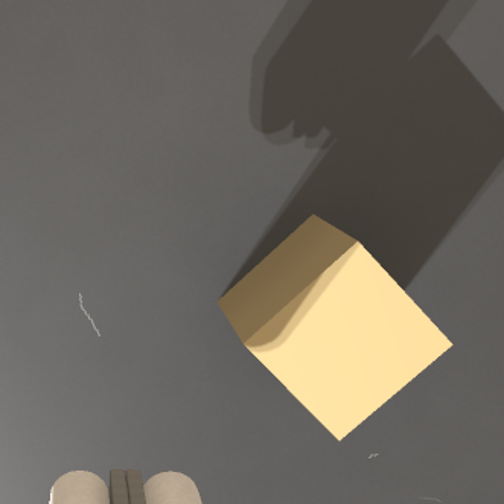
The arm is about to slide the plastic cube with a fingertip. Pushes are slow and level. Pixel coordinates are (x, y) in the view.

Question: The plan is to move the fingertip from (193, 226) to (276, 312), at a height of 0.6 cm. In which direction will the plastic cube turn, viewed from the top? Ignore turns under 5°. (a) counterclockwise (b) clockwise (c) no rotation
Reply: a
